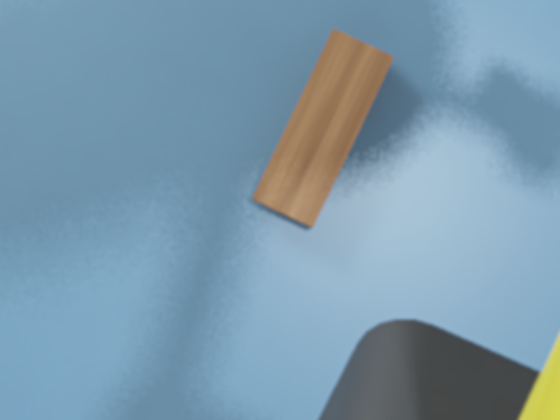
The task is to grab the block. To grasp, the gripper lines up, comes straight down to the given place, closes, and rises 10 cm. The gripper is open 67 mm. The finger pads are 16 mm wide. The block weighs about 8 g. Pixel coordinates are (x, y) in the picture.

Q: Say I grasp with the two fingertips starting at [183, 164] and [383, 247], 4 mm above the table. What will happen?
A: It's held firmly, and lifts cleanly.
